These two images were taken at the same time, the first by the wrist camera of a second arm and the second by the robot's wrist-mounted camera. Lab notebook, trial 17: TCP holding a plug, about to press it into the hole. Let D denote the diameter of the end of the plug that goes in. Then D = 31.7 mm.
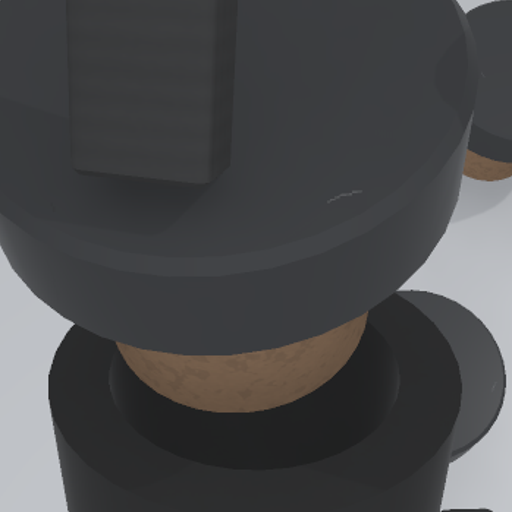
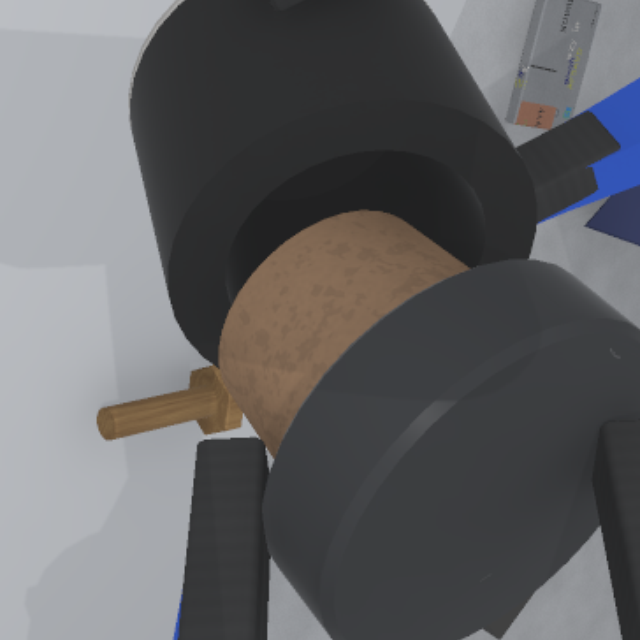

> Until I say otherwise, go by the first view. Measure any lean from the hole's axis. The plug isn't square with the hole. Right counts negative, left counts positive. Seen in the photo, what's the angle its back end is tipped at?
4°
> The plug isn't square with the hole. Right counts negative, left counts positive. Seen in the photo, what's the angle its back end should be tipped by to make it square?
-4°
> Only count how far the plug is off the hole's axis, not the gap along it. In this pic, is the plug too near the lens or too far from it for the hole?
Too far
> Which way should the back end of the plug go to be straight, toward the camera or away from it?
Away from the camera, by 18°.
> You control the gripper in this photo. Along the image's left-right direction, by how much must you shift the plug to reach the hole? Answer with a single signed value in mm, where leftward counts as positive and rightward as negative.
-1.8 mm
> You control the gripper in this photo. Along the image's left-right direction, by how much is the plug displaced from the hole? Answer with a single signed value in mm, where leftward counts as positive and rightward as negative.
+1.8 mm
